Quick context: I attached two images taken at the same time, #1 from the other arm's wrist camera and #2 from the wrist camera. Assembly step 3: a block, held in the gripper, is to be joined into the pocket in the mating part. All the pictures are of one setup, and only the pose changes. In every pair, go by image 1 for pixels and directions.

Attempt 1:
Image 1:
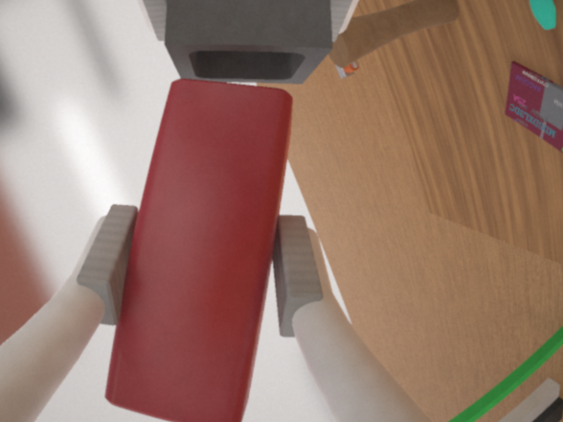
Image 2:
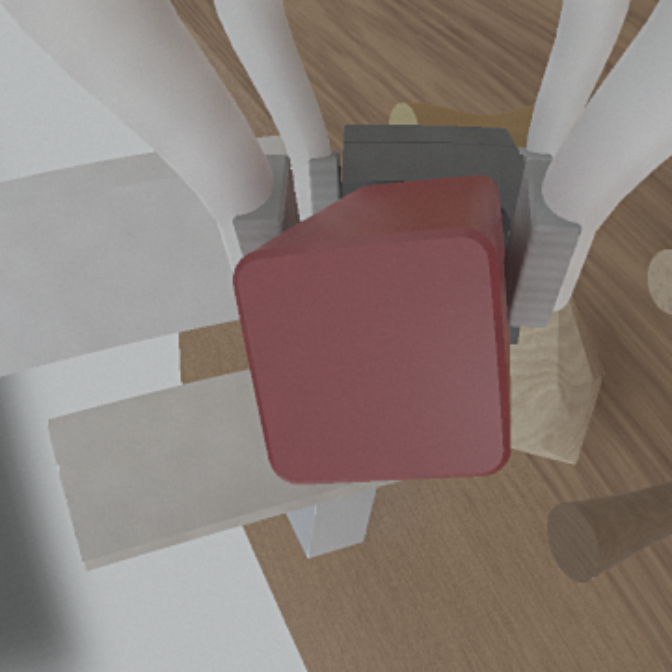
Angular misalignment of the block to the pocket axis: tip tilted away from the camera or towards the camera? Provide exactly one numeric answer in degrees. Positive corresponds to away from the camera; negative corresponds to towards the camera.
16
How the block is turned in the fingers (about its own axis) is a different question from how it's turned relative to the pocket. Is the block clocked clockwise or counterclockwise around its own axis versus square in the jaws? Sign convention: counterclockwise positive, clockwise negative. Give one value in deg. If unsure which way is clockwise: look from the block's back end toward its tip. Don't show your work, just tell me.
8
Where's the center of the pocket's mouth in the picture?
(245, 66)
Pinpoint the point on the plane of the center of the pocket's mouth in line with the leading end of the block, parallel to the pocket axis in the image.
(236, 56)

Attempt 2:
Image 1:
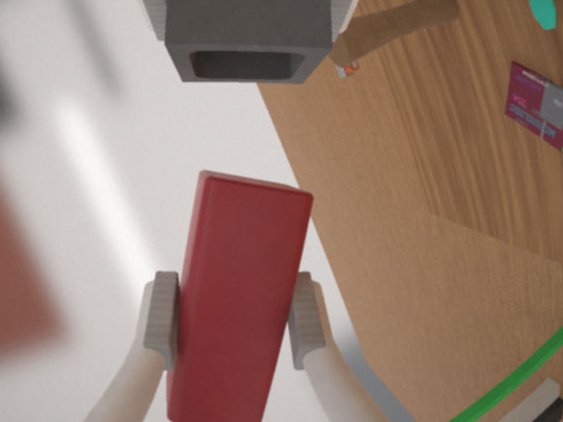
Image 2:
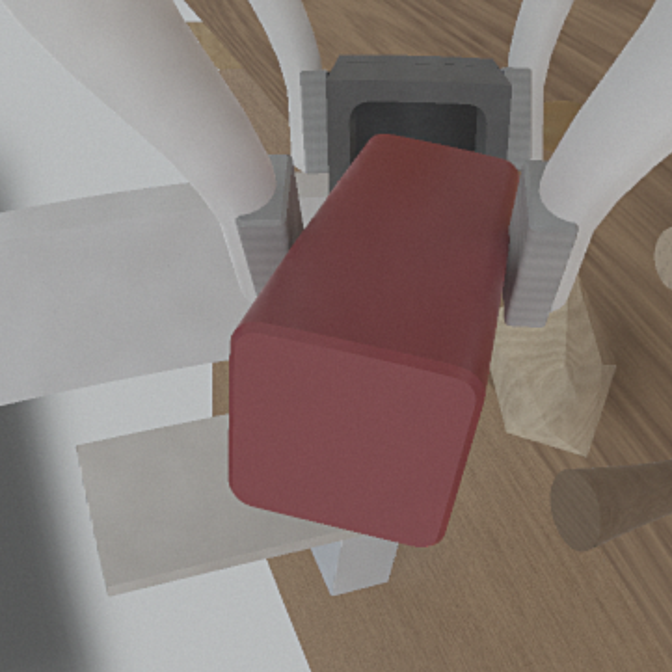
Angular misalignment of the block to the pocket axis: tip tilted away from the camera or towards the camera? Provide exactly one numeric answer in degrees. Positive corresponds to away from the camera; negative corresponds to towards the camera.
-2
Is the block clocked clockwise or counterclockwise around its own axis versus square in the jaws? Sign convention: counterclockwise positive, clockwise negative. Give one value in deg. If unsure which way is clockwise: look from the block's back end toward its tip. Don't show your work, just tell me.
-8
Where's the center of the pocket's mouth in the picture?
(245, 66)
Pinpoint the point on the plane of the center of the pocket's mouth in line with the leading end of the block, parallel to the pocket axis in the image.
(253, 67)

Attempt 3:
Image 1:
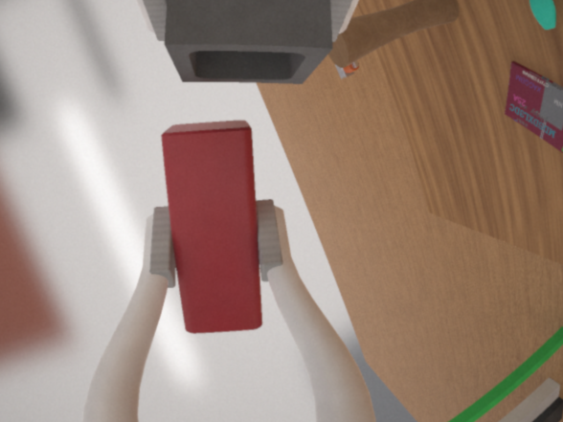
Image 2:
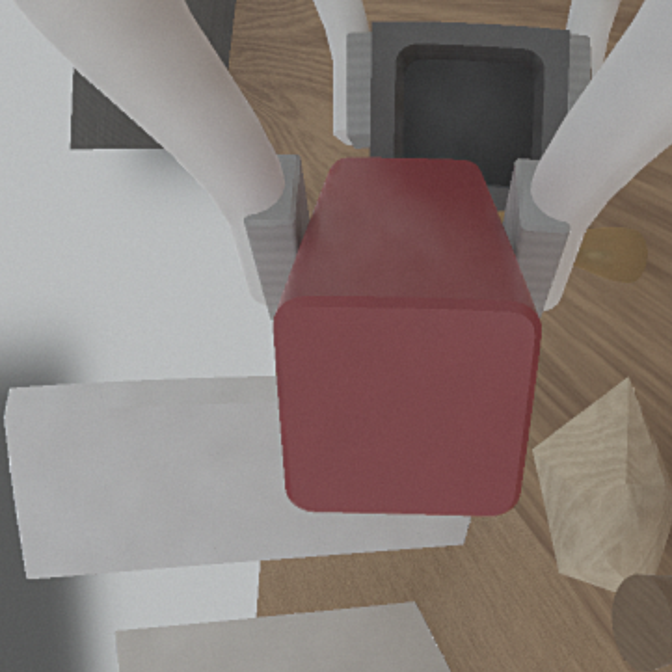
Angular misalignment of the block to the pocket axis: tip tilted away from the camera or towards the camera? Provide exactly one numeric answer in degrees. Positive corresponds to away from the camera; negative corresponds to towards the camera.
-12
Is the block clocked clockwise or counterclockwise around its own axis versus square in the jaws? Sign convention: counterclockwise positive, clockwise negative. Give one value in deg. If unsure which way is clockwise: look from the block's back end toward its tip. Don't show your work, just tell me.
0
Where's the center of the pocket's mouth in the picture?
(245, 66)
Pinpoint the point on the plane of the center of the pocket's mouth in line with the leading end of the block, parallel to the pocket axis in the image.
(208, 84)

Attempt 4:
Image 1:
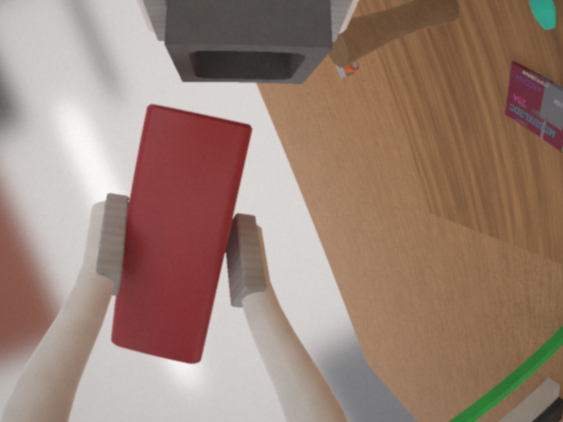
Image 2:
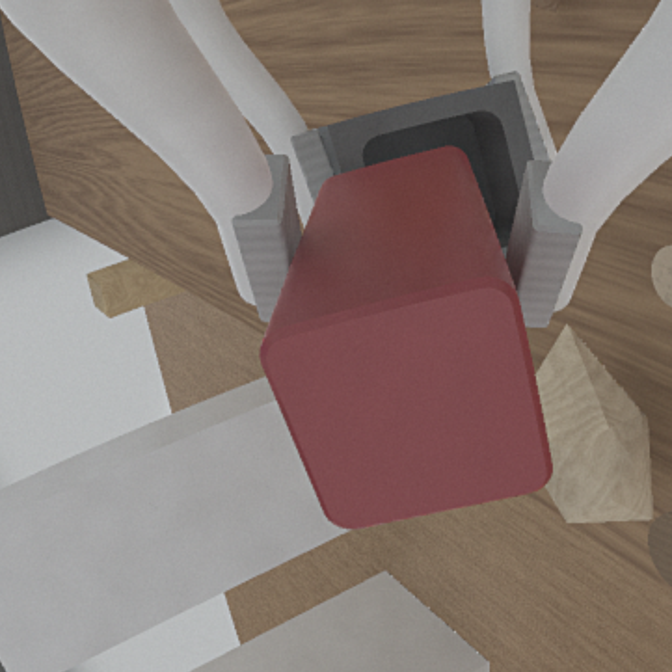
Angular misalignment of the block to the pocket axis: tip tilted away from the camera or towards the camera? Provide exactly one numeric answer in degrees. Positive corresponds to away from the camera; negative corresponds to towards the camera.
-8
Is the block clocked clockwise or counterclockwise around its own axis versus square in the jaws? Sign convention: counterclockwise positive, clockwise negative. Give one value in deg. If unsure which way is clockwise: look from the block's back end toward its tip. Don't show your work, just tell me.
17
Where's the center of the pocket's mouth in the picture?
(245, 66)
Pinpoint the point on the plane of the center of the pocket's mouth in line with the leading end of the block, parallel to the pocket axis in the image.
(205, 69)

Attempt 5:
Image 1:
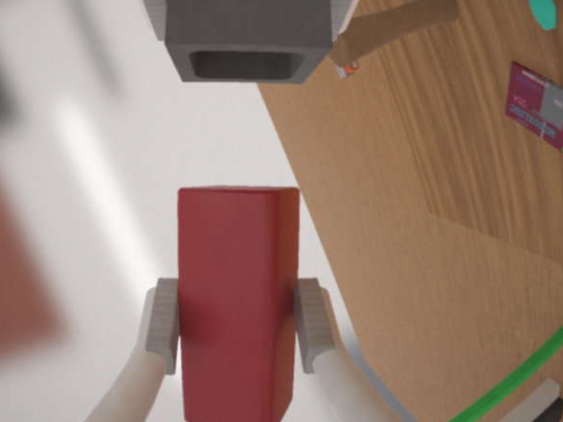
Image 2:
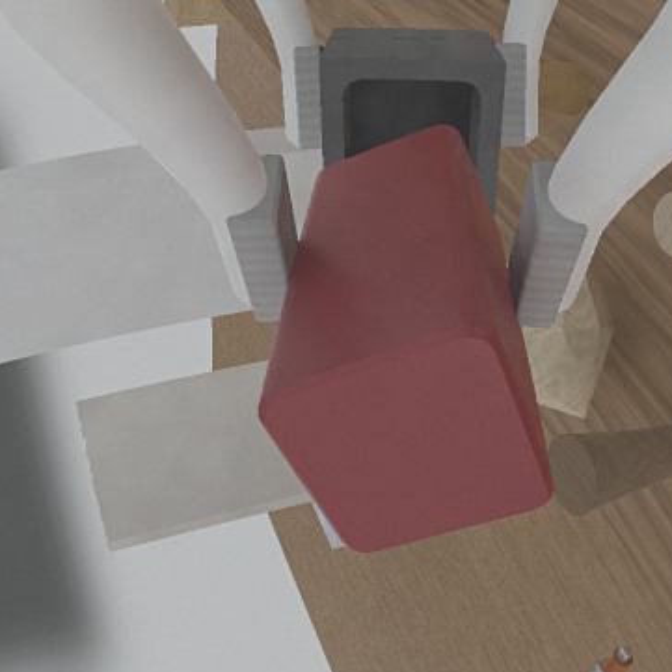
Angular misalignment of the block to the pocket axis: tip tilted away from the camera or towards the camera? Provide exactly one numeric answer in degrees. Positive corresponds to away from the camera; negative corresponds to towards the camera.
0
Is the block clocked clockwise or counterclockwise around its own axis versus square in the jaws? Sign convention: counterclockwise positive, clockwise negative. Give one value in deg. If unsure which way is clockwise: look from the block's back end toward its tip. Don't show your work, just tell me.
23
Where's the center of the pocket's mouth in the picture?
(245, 66)
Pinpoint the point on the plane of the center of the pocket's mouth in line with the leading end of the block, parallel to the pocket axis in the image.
(243, 69)
